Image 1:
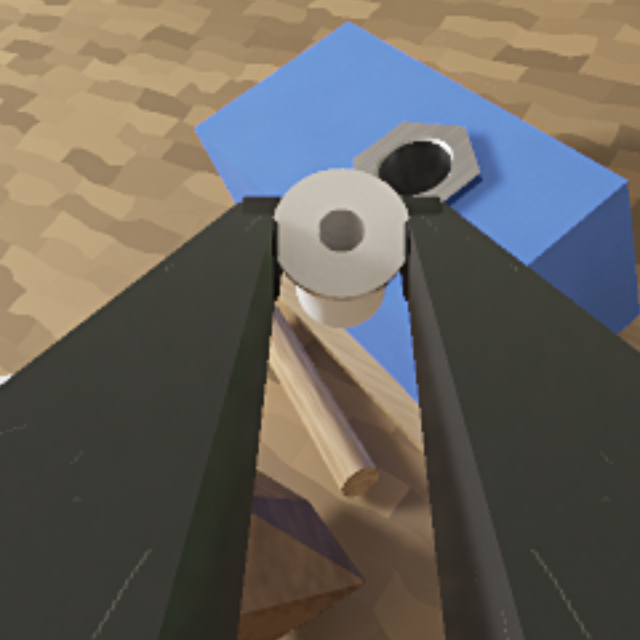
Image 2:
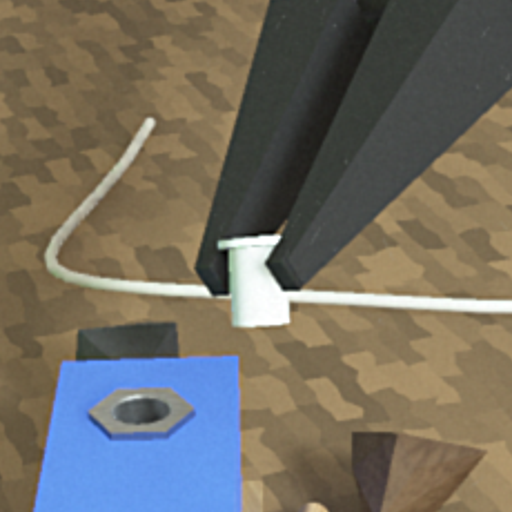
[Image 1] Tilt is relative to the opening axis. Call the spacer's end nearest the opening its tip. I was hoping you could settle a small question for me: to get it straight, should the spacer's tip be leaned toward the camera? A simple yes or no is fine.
Yes

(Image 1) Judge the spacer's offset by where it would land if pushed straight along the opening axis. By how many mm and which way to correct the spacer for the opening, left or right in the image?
22.3 mm right

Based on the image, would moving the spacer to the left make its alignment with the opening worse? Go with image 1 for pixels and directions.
Yes

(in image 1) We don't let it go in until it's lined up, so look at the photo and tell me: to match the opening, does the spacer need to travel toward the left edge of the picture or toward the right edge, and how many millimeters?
Toward the right edge, 22.3 mm

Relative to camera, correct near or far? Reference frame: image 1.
Far

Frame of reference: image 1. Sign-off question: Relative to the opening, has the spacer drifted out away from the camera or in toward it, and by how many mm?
In toward the camera, 36.5 mm

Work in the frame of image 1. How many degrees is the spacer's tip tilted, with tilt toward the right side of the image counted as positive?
-11°

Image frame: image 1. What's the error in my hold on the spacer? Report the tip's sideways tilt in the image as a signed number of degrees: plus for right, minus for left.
-11°
